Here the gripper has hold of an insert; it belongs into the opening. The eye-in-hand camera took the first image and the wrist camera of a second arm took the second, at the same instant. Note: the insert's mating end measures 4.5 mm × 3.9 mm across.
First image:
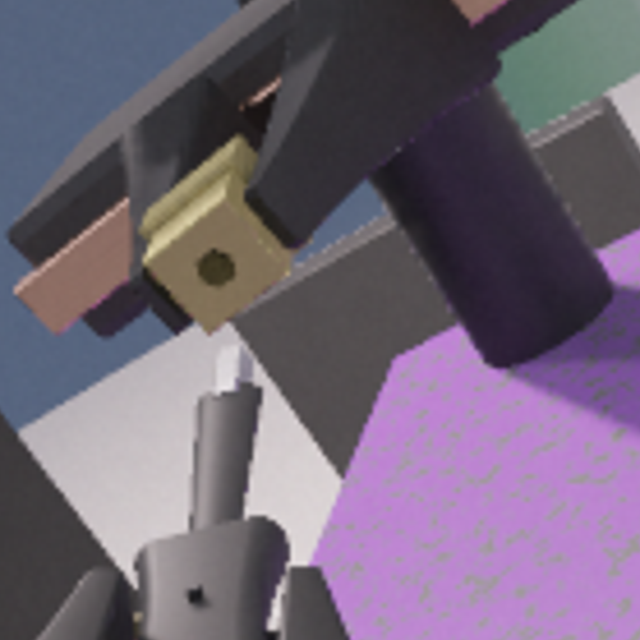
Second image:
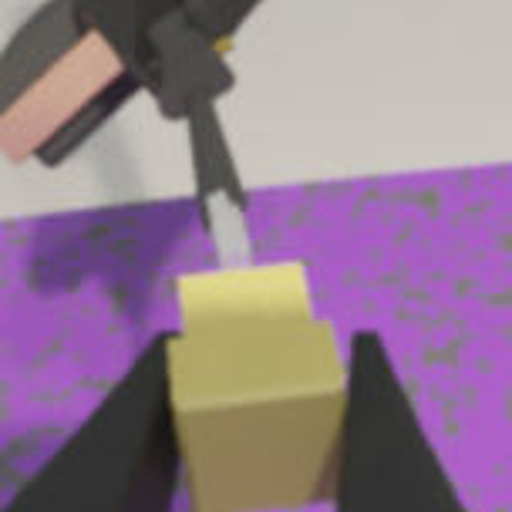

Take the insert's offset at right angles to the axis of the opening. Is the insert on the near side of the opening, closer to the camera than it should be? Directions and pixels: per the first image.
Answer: No

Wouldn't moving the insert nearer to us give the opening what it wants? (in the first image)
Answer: Yes

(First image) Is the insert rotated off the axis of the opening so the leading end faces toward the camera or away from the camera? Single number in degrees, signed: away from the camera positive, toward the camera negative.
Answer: 2

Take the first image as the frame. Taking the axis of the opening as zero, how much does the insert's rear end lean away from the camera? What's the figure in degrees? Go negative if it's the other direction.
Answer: -2

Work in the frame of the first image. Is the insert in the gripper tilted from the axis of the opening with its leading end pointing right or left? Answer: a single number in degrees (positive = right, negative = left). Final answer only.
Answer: -1

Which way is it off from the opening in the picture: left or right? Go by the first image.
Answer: Right

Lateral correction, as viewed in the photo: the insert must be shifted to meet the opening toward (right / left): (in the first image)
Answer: Left
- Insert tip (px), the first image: (234, 361)
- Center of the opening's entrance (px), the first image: (216, 268)
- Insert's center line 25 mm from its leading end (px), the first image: (224, 444)
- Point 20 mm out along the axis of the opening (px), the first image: (201, 324)
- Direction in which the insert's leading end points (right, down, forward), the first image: [-0.08, -0.48, 0.87]
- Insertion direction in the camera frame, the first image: [-0.05, -0.51, 0.86]
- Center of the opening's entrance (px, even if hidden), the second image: (244, 315)
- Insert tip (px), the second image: (235, 262)
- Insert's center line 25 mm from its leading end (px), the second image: (213, 169)
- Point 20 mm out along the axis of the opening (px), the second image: (230, 223)
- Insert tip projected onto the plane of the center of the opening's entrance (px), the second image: (249, 356)
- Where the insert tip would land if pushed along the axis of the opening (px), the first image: (246, 303)
